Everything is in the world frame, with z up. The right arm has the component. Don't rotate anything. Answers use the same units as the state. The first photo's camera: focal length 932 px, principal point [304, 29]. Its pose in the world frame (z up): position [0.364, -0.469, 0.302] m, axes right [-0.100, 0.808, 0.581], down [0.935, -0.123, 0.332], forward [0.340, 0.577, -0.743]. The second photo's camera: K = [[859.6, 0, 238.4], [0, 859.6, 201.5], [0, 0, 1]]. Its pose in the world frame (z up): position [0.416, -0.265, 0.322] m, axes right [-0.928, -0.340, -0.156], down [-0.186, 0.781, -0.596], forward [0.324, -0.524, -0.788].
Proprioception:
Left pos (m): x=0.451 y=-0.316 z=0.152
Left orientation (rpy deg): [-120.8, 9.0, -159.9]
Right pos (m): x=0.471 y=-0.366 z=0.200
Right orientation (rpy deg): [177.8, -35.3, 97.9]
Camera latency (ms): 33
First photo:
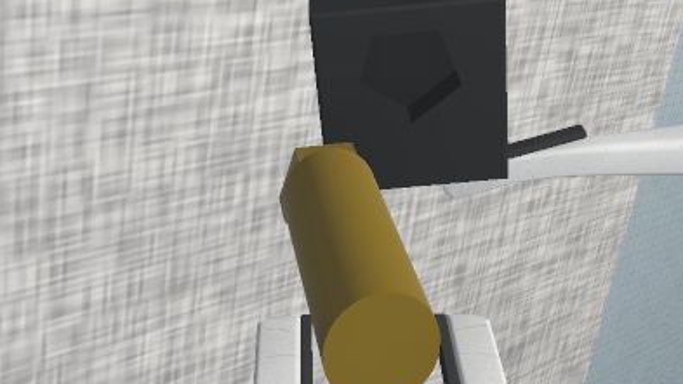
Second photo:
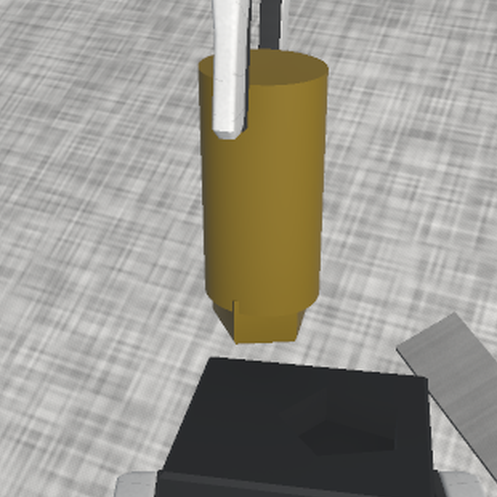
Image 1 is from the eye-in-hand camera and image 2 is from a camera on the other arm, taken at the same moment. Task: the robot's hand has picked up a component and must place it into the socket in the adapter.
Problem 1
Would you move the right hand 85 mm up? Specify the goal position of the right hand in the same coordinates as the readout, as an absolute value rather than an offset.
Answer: x=0.471 y=-0.366 z=0.285
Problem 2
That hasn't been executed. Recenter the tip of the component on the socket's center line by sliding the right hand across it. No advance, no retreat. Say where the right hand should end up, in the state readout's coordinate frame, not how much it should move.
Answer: x=0.448 y=-0.353 z=0.211
